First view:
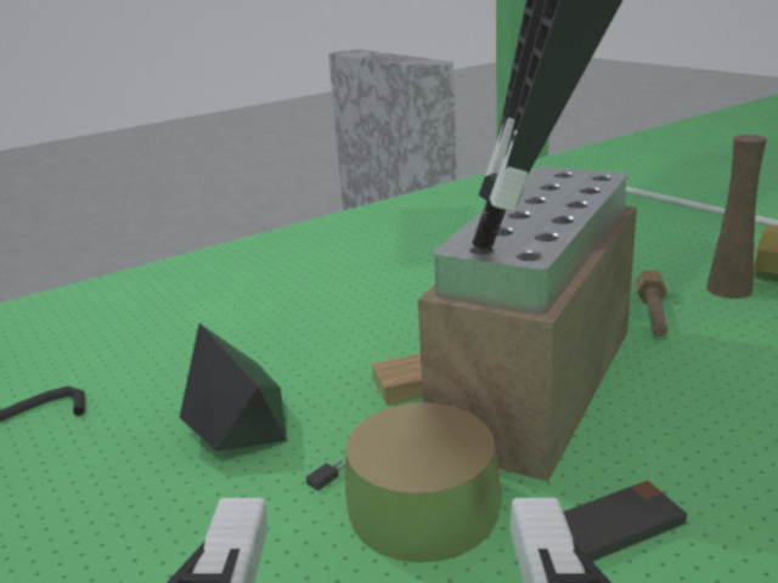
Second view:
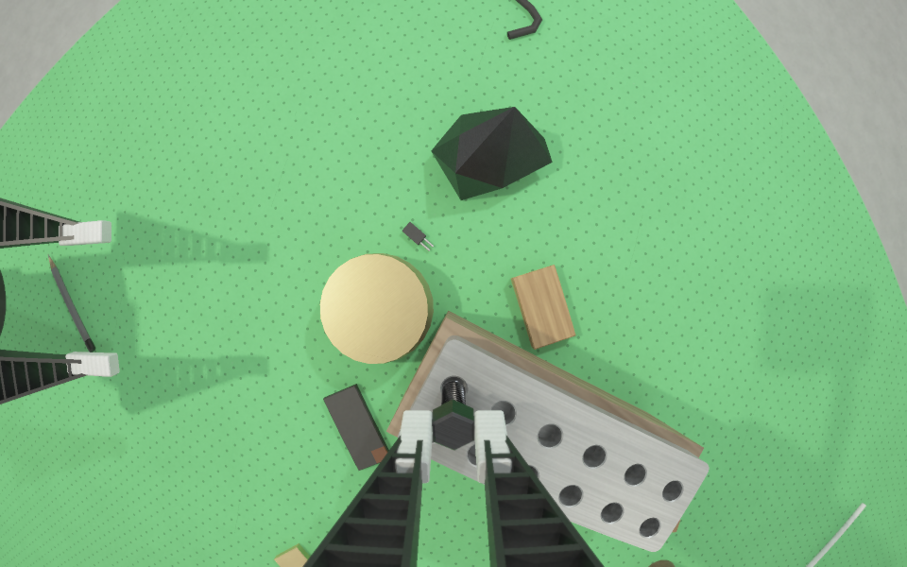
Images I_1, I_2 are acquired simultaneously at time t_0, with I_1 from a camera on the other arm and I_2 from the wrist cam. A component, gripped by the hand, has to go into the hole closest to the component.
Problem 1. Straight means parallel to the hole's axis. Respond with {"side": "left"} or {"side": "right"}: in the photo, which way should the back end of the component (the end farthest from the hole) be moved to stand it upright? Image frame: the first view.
{"side": "left"}
